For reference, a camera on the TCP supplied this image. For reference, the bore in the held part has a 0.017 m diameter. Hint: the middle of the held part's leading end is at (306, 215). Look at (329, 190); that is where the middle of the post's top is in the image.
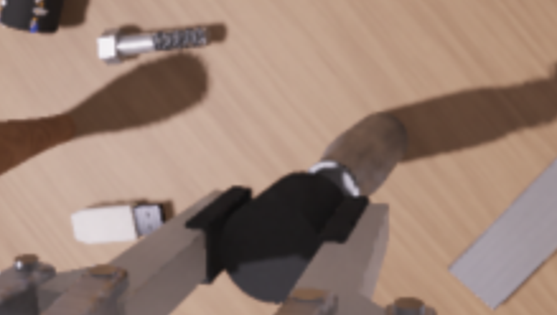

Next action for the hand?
It's lined up and straight, so guide it straight on.
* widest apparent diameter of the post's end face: 60 px
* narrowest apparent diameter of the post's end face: 57 px
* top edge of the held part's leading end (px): (304, 170)
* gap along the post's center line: 25.2 mm
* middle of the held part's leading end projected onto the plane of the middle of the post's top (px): (329, 192)
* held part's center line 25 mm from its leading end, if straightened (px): (276, 246)
